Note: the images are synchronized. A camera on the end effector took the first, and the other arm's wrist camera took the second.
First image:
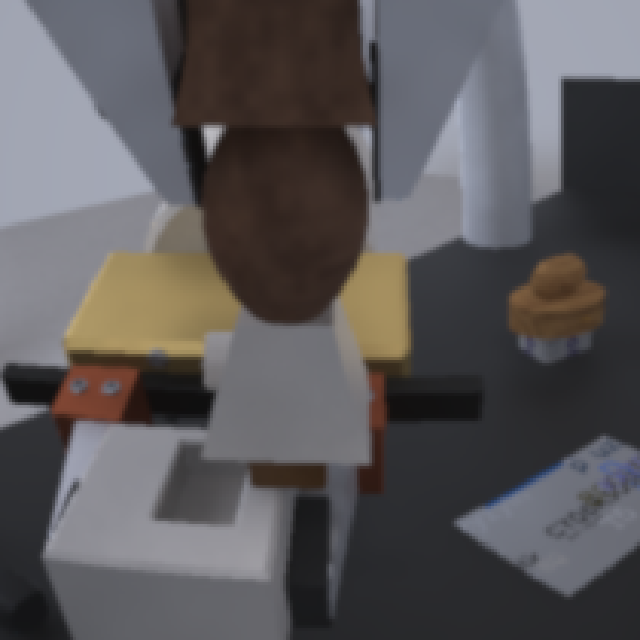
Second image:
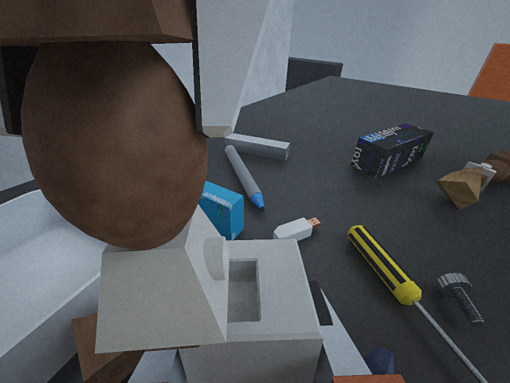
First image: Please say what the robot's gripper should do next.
Move the held component 16.4 mm to the left and 4.6 mm nearer to the camera. Then slide it straight in.
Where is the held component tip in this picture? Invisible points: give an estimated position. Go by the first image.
(292, 452)
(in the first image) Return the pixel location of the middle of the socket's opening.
(205, 479)
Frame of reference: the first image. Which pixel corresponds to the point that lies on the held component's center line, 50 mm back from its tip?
(285, 196)
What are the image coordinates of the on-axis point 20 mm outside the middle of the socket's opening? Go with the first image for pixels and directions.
(192, 388)
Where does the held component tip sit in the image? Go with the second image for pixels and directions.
(182, 309)
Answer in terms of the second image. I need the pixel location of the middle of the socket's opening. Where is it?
(235, 286)
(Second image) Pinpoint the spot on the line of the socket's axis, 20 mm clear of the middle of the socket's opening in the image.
(232, 237)
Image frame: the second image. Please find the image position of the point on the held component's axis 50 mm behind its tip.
(130, 142)
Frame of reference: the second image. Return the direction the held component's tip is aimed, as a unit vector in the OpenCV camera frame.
[0.03, 0.86, 0.51]
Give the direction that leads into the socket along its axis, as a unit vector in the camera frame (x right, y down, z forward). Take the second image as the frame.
[0.00, 0.87, 0.49]
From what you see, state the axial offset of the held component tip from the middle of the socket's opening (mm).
0.6 mm
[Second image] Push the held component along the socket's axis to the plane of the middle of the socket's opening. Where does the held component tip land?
(182, 311)
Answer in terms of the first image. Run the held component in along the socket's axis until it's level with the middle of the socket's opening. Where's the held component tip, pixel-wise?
(292, 454)
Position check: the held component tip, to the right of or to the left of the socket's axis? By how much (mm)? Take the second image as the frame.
Left, 16.5 mm
